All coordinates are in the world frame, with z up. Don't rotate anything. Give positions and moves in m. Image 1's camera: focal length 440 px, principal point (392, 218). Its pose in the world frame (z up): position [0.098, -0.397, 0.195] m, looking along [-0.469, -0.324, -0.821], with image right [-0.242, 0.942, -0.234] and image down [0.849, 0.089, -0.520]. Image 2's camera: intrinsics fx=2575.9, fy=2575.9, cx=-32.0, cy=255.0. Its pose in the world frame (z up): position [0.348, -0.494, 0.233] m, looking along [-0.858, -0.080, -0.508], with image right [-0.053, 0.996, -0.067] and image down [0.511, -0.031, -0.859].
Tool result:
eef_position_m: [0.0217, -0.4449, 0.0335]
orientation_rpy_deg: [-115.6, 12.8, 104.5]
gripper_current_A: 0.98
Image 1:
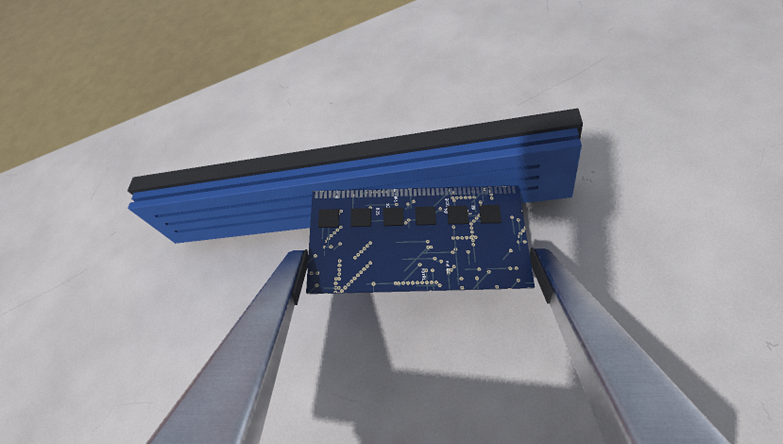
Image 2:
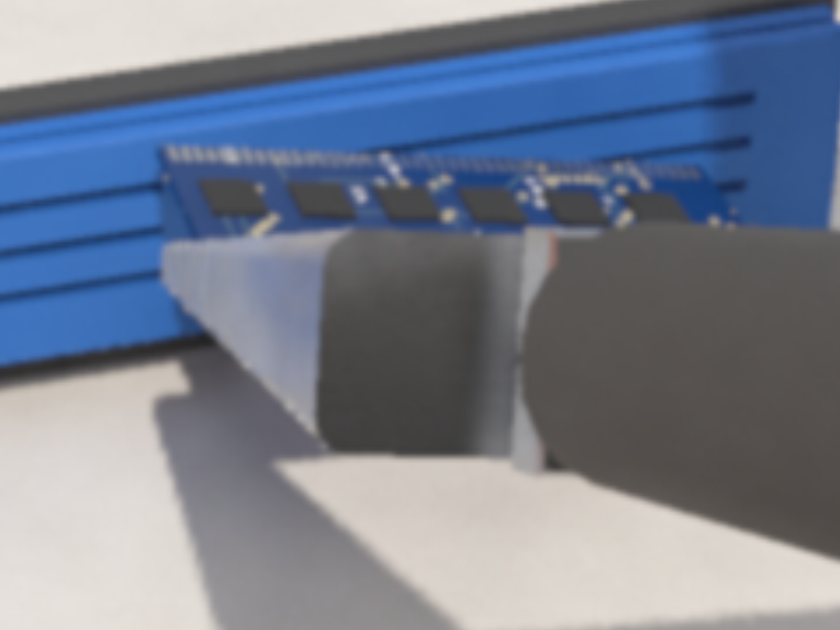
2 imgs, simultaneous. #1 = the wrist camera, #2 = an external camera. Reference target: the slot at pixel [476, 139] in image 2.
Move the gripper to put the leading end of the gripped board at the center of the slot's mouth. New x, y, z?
[0.0168, -0.4380, 0.0340]
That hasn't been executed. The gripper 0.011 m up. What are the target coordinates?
[0.0217, -0.4449, 0.0445]
